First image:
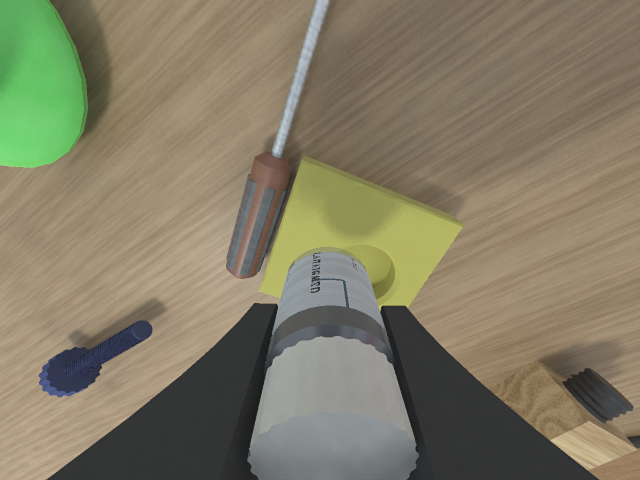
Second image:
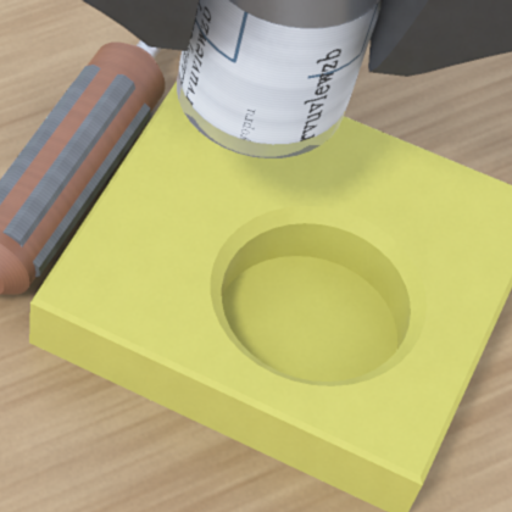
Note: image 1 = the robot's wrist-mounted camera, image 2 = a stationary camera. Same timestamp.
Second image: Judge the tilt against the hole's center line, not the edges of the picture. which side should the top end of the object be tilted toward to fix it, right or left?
left
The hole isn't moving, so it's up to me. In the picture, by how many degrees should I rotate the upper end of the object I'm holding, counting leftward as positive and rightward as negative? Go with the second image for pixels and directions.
1.8°
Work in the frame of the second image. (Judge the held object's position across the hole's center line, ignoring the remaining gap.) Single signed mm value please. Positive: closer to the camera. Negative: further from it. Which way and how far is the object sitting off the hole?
-13.0
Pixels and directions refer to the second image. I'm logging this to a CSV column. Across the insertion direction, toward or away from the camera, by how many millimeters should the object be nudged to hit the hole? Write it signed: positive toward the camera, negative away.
13.0
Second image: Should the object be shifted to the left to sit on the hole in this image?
No
